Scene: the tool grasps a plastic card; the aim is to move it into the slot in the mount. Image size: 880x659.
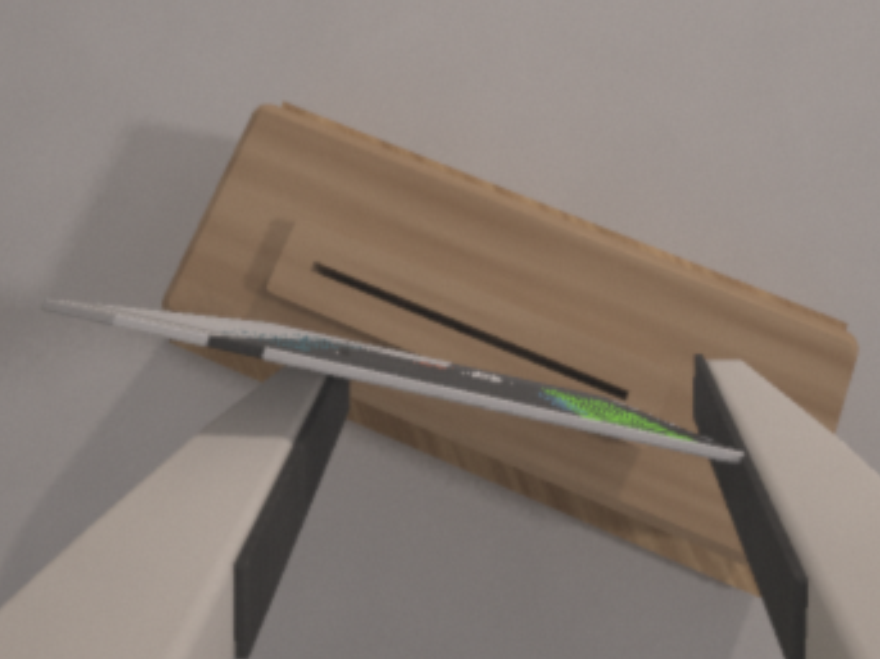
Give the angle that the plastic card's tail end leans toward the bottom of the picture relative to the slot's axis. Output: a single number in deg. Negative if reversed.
+1
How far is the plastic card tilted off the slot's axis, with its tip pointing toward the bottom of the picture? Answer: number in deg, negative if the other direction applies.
-1
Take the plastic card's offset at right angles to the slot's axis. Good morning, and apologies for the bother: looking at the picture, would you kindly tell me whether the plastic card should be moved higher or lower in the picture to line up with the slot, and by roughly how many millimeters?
Higher, by 5 mm
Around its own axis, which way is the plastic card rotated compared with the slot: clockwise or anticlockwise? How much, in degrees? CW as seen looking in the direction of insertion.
10 degrees anticlockwise
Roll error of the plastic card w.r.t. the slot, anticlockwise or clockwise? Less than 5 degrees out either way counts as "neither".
Anticlockwise
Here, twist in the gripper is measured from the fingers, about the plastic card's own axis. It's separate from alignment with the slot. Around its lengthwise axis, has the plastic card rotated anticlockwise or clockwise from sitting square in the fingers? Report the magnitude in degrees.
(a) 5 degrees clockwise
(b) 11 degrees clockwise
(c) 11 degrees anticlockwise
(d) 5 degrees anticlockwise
b
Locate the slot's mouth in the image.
[466, 329]
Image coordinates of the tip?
[436, 362]
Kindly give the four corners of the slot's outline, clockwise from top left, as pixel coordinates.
[318, 262], [625, 389], [621, 399], [314, 272]
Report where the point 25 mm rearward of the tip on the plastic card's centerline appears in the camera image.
[428, 365]
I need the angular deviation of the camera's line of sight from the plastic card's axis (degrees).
3
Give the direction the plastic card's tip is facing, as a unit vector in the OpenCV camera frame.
[-0.02, 0.26, 0.96]
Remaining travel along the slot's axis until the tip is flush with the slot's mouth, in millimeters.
Unclear from nearly end-on: roughly 0 to 13 mm. A side view would settle it.
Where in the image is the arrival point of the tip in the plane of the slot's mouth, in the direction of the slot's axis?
[437, 362]
